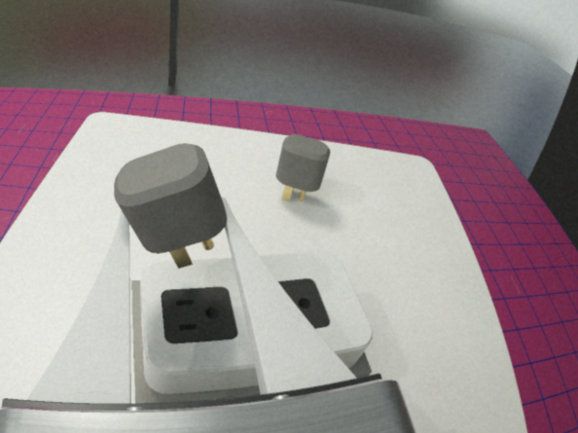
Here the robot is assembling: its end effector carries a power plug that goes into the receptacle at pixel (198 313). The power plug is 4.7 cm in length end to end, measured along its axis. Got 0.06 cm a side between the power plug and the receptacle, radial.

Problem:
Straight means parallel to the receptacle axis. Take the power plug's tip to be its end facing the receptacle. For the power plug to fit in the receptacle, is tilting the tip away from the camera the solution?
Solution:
No

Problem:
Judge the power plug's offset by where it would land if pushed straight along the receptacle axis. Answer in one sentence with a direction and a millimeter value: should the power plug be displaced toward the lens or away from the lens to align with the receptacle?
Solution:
It should be displaced 17.2 mm toward the lens.

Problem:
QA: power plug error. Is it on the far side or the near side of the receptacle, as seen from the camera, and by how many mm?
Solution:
Far side, 17.2 mm

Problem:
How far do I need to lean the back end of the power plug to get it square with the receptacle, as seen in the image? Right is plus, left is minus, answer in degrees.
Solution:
21°

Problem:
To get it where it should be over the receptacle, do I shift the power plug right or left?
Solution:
right
